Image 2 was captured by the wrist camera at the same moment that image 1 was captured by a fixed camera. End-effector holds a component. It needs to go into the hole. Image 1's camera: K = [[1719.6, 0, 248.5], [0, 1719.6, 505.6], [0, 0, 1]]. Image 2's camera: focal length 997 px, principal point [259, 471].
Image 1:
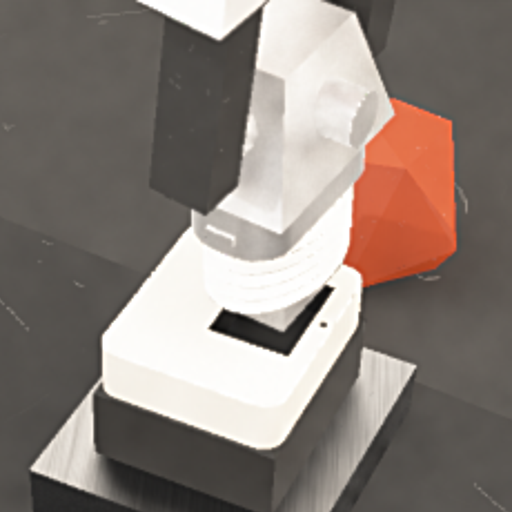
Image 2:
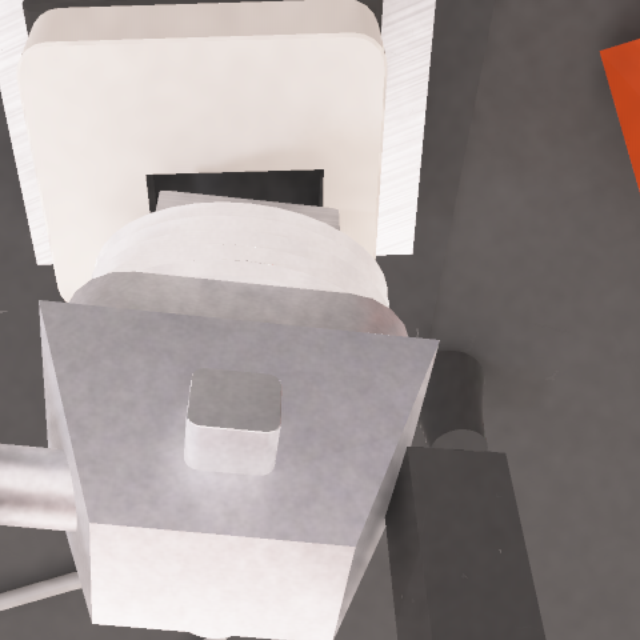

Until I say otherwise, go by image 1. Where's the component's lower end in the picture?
[276, 284]
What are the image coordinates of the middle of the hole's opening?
[272, 308]
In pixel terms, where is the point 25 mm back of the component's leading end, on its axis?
[279, 204]
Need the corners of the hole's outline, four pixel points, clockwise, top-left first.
[256, 261], [335, 287], [288, 357], [206, 329]
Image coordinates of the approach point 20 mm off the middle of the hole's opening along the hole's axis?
[276, 244]
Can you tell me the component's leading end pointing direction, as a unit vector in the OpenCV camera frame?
[-0.01, 0.65, 0.76]
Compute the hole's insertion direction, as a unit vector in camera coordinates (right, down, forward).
[-0.04, 0.67, 0.74]
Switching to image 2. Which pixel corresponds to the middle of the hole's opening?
[237, 231]
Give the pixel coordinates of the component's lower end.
[244, 254]
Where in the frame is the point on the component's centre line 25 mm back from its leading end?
[237, 343]
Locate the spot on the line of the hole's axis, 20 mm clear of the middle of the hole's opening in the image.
[236, 298]
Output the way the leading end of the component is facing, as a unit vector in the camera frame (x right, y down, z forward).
[0.03, -0.69, 0.73]
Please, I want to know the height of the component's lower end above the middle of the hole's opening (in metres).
0.0069
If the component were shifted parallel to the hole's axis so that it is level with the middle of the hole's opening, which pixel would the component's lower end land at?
[244, 232]
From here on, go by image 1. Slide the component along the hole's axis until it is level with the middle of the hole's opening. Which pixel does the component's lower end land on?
[275, 305]
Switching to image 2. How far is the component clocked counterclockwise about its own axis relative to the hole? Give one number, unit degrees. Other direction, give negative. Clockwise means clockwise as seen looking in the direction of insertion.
-7
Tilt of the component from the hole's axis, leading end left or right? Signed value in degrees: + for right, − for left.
2
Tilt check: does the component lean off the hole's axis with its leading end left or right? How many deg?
2° right
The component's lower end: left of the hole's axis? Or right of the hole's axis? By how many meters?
0.0012 m right
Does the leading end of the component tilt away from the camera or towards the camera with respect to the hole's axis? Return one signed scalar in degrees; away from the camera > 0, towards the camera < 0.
1
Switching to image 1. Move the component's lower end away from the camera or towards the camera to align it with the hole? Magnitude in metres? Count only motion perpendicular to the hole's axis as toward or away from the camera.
0.0010 m towards
